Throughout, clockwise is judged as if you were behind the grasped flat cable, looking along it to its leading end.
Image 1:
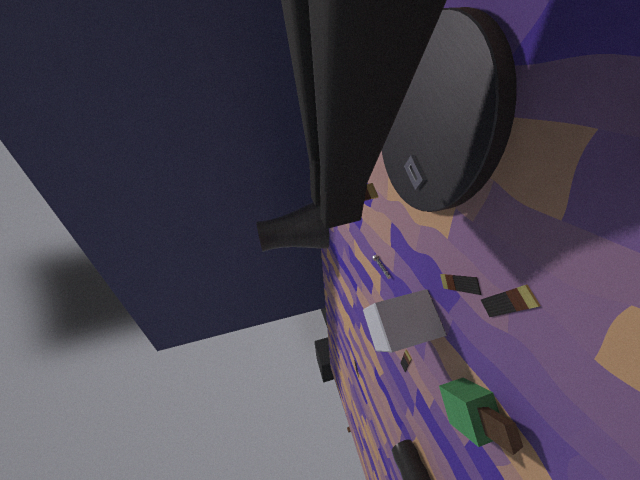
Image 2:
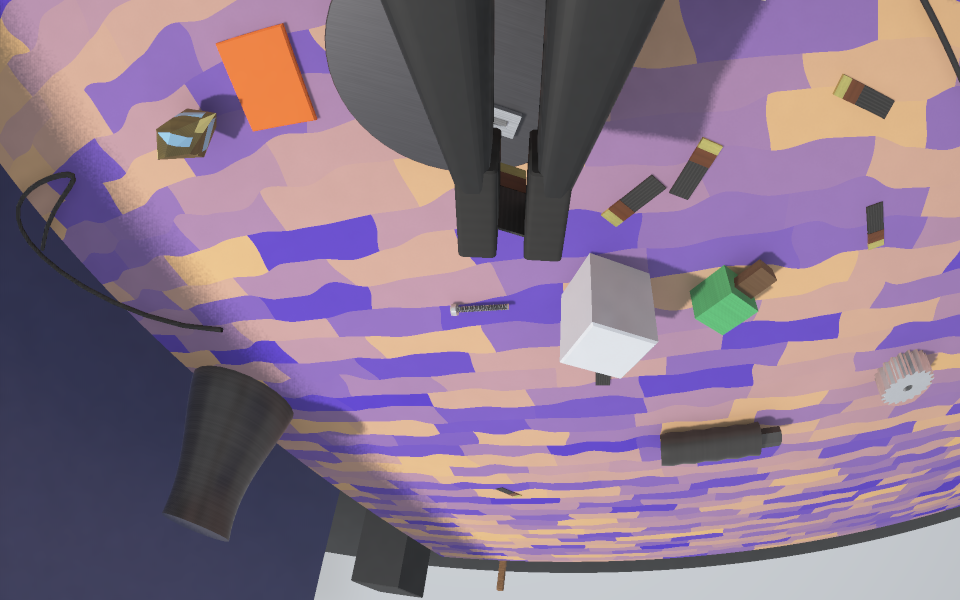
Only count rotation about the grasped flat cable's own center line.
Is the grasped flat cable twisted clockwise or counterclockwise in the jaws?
Clockwise
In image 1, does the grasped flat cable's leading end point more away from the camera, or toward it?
Away
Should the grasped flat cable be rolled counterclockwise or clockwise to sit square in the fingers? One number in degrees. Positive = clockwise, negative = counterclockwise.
-18.6
